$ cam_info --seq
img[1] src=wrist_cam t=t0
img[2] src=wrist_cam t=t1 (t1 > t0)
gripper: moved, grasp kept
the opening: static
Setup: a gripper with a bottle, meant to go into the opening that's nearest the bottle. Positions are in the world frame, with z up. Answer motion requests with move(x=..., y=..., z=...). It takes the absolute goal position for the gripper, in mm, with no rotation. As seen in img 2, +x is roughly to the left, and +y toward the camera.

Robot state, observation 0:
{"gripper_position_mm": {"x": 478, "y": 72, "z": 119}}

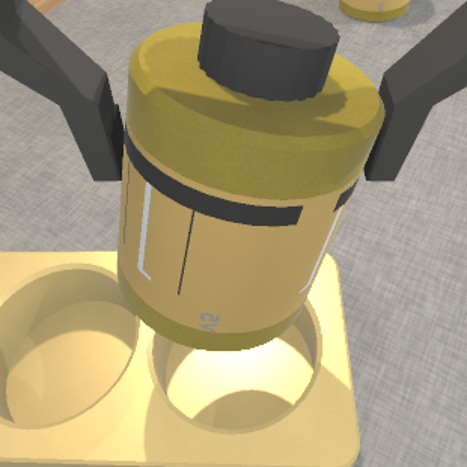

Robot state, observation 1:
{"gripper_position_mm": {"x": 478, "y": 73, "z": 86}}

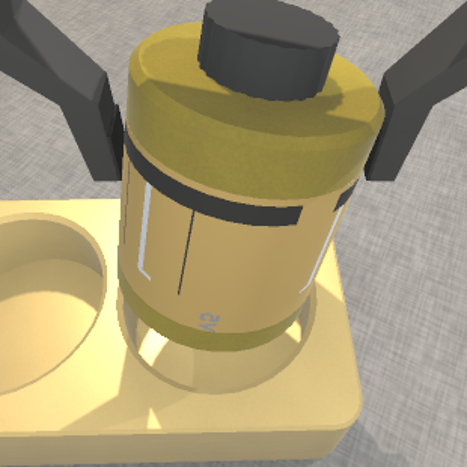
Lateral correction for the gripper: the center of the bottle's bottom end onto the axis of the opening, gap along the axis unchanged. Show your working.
Now at {"x": 478, "y": 73, "z": 86}
Move by {"x": -1, "y": 0, "z": 0}
x: 478 - 1 = 477
y: 73 + 0 = 73
z: 86 + 0 = 86
Answer: move(x=477, y=73, z=86)
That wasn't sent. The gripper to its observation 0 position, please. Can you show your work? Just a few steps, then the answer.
Now at {"x": 478, "y": 73, "z": 86}
Move by {"x": 0, "y": -1, "z": 33}
x: 478 + 0 = 478
y: 73 - 1 = 72
z: 86 + 33 = 119
Answer: move(x=478, y=72, z=119)
